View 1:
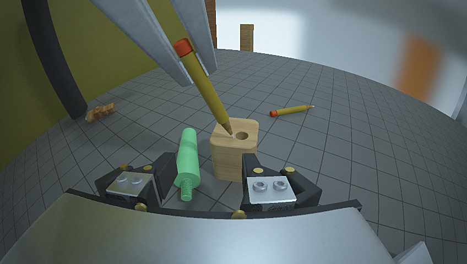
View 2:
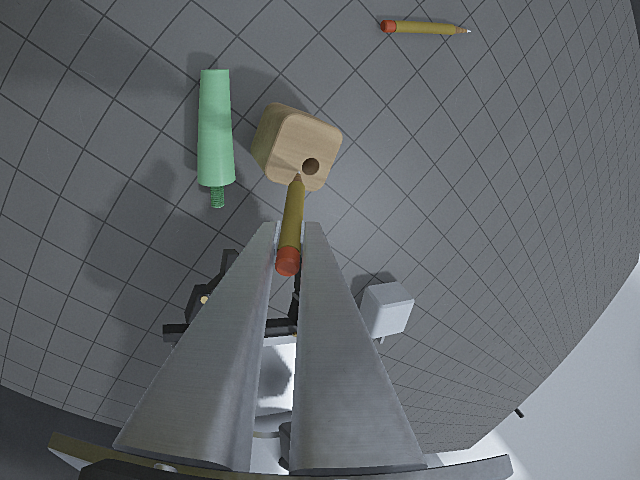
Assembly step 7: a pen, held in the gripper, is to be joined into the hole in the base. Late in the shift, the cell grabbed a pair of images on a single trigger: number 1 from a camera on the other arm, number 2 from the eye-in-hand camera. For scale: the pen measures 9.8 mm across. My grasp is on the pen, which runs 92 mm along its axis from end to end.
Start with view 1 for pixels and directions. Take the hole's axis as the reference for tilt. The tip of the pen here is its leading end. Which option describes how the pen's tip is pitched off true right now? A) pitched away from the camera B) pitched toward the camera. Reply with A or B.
A
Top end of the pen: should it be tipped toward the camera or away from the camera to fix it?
away
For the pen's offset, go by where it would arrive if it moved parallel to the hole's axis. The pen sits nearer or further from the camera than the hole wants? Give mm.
Nearer, 3.8 mm.
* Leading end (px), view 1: [233, 137]
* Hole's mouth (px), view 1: [241, 135]
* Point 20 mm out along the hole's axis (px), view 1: [242, 116]
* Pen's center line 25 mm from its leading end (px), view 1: [222, 118]
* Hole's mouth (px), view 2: [310, 166]
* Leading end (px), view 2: [298, 171]
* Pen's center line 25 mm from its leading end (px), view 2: [296, 190]
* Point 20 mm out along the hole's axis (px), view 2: [322, 177]
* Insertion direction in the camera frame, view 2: [-0.36, -0.49, 0.79]
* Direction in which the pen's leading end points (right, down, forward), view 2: [0.00, -0.59, 0.81]
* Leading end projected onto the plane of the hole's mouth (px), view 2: [298, 171]
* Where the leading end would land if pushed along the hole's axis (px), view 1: [233, 138]
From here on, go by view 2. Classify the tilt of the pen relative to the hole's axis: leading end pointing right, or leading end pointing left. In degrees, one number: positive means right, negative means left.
21
